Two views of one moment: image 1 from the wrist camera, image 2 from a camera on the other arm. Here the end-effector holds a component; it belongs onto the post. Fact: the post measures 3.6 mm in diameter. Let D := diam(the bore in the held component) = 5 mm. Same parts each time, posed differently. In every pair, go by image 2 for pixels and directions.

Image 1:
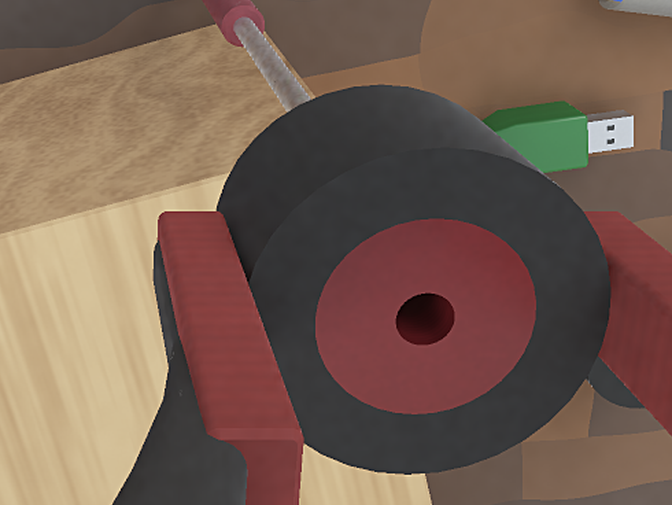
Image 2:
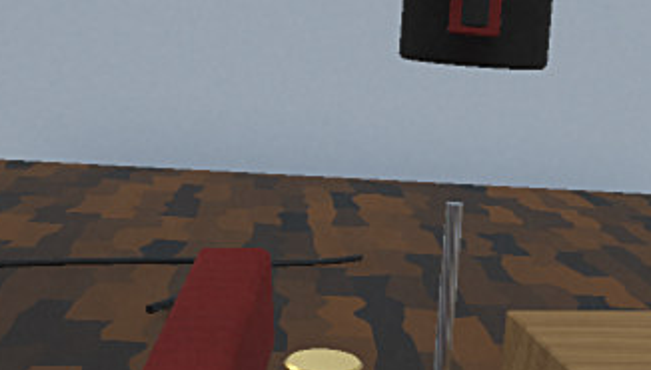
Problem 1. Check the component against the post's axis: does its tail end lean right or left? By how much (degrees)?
0°
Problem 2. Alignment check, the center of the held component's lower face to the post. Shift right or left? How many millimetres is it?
left, 1.4 mm
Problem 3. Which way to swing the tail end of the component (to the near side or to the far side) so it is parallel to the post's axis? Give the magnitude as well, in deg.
0°
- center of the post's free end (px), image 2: [455, 203]

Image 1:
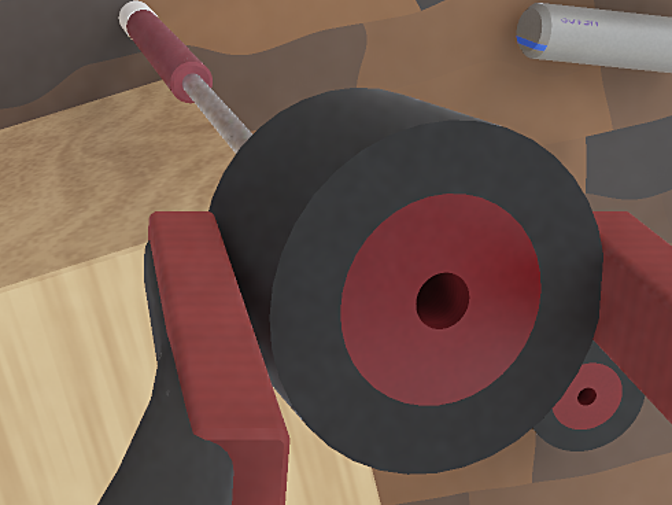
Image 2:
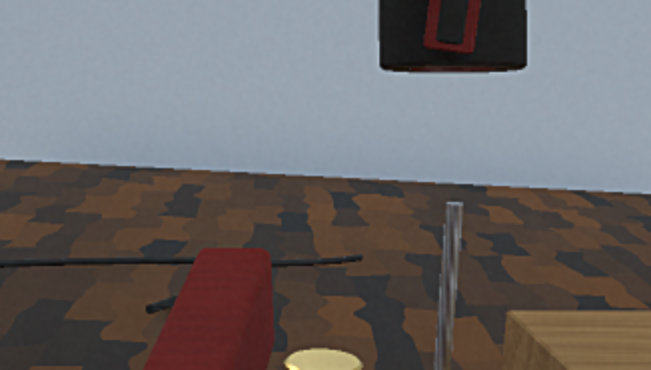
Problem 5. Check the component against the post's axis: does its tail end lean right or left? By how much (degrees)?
left, 5°
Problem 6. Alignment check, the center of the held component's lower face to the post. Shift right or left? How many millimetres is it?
right, 2.7 mm
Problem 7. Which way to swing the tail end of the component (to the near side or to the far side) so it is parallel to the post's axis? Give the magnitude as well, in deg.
near side, 7°
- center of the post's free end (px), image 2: [455, 203]
